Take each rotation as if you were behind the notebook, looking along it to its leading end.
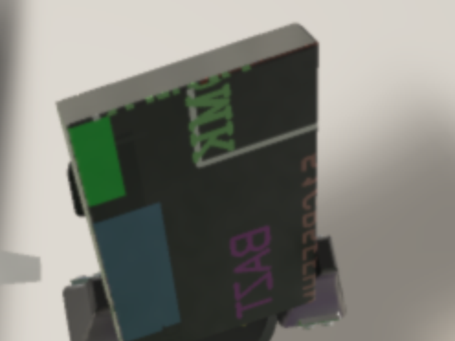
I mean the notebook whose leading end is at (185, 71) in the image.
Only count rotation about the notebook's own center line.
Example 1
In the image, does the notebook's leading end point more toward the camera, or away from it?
Toward
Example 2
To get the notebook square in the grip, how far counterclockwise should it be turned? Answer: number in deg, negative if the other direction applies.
+11
